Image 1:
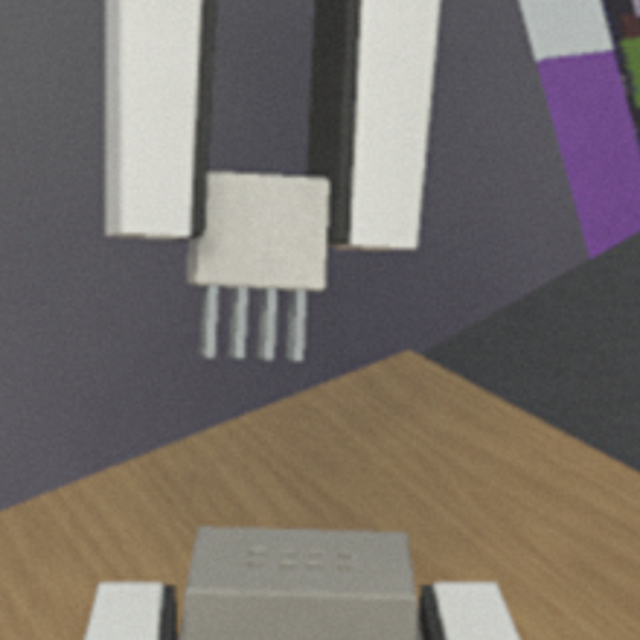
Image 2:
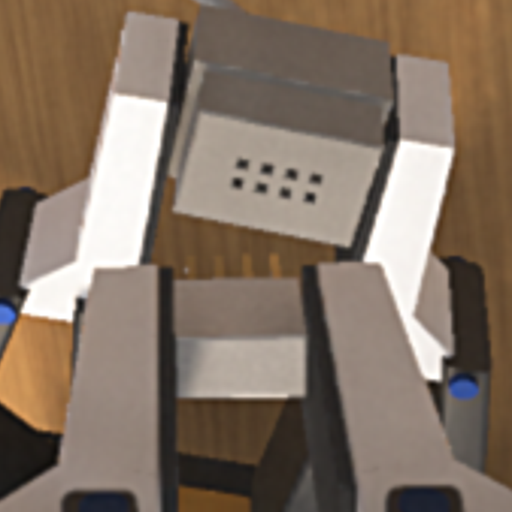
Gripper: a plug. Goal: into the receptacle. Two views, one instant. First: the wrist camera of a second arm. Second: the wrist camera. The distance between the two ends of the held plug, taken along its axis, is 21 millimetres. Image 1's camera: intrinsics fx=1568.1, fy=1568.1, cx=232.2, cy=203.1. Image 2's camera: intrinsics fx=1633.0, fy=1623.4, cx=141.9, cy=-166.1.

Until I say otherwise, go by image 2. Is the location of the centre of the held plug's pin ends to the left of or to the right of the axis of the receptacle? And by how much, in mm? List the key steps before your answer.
Tip at (232, 271), receptacle at (276, 181)
Gap along the axis ≈ 23.5 mm
Pushed straight in, it lands at (238, 152)
Its miss has a component of 39.6 px to the left
Scale that way ≈ 7.17 px/mm
Offset = 39.6 / 7.17 = 5.5 mm
Answer: 5.5 mm left

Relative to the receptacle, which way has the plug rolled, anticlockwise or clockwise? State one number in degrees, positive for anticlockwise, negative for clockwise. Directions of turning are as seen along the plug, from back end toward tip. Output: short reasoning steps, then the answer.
Across its tip, its midline runs from (186, 271) to (278, 270)
Matched to the receptacle, that would run from (187, 263) to (276, 279)
So it's rolled about 12° anticlockwise
Answer: 12

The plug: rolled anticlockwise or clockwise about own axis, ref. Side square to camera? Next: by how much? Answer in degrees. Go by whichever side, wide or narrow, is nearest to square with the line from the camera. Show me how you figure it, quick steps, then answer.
Across its tip, its midline runs from (186, 271) to (278, 270)
Square to the camera, that would run from (187, 274) to (277, 267)
So it's rolled about 4° clockwise
Answer: 4° clockwise

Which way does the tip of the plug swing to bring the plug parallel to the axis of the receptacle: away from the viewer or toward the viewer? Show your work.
If it were straight, the plug would be seen about 43° from end-on
It's seen about 30° from end-on
Its back end leans 43 - 30 = 13° toward the viewer, so its tip points away from the viewer
Answer: Toward

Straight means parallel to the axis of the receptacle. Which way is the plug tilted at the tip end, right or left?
Left

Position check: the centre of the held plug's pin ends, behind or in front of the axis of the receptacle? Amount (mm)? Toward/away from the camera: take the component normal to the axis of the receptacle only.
4.8 mm in front
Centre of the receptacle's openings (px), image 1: (301, 559)
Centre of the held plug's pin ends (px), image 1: (250, 357)
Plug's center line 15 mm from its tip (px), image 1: (256, 231)
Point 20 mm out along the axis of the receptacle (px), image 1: (303, 396)
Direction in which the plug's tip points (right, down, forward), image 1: [-0.05, 1.00, -0.05]
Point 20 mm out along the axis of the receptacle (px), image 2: (275, 282)
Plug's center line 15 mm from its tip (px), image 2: (238, 337)
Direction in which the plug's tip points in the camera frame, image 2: [0.01, -0.26, 0.96]
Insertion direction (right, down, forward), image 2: [0.08, -0.47, 0.88]
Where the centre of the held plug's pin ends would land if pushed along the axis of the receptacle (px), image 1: (249, 545)

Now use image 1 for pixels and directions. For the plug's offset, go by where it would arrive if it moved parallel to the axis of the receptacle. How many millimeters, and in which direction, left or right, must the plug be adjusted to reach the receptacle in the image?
6.3 mm, right
